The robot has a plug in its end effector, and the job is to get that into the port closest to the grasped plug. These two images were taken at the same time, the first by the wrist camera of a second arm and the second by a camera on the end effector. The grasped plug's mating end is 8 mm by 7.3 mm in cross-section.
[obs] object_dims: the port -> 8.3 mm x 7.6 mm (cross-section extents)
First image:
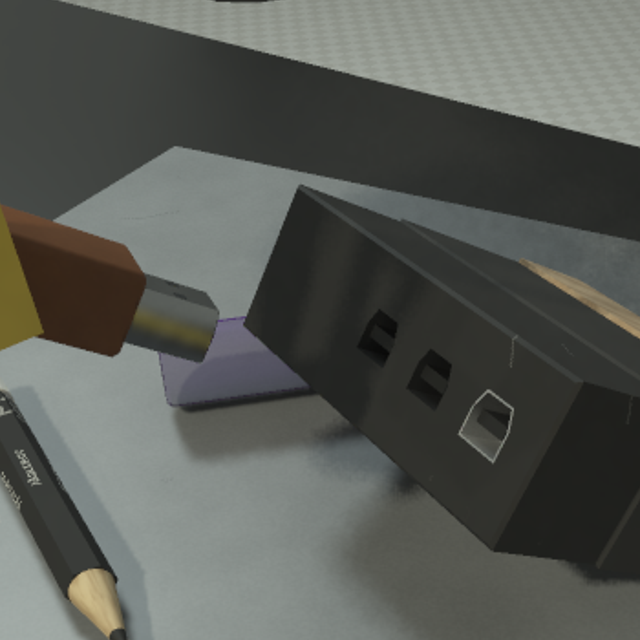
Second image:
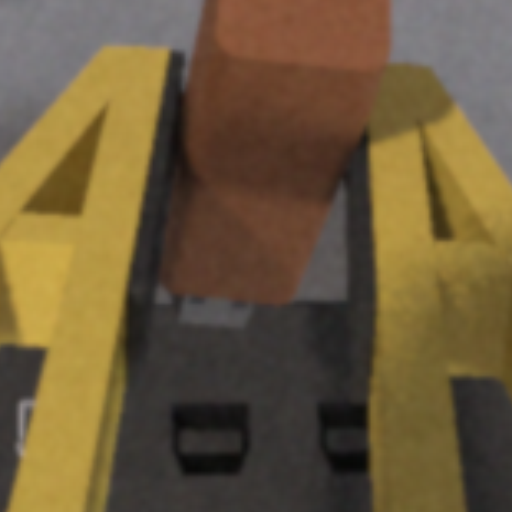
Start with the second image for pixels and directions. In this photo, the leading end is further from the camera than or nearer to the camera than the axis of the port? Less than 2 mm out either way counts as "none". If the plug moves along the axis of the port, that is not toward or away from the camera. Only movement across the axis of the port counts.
none
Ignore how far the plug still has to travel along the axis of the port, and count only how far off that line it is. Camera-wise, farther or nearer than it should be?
Farther
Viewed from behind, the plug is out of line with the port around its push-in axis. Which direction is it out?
Clockwise
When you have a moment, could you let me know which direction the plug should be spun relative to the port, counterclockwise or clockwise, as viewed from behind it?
Counterclockwise
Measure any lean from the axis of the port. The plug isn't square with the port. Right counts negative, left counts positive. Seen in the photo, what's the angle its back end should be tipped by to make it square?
6.8°
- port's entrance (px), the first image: (430, 378)
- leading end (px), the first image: (203, 326)
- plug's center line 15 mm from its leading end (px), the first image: (100, 295)
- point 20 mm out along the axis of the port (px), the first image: (334, 353)
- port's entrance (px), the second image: (210, 439)
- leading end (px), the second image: (213, 284)
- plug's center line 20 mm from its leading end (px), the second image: (242, 191)
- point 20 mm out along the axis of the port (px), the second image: (208, 378)
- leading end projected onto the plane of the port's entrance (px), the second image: (217, 429)
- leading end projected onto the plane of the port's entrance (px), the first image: (425, 382)
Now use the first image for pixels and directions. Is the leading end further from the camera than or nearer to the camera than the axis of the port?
further
